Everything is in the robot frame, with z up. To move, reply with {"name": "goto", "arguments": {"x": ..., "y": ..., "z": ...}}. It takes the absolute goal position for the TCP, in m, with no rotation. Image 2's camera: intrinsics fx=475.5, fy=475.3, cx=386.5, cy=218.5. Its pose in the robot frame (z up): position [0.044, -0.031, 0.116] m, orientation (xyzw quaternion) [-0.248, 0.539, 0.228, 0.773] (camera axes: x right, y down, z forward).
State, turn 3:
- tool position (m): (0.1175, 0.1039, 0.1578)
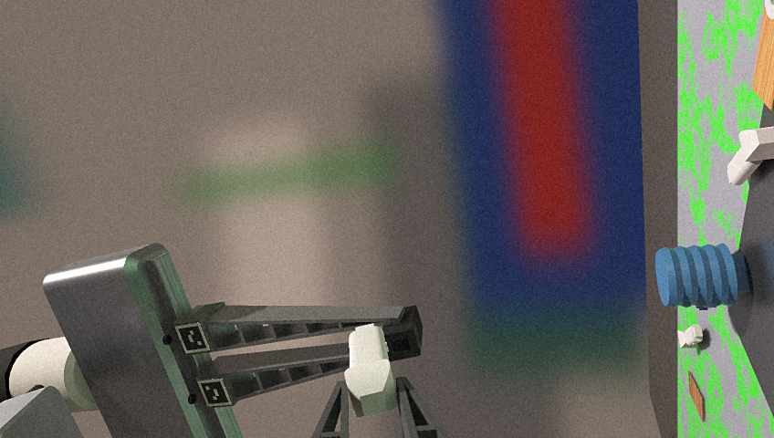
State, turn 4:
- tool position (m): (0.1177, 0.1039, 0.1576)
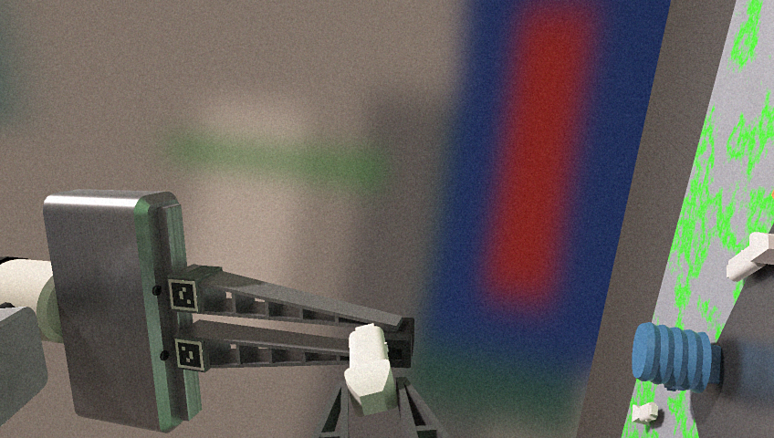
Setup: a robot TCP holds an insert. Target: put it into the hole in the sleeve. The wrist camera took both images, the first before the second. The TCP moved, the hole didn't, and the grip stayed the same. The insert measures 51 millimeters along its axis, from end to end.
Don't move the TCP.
{"name": "goto", "arguments": {"x": 0.1177, "y": 0.1039, "z": 0.1576}}
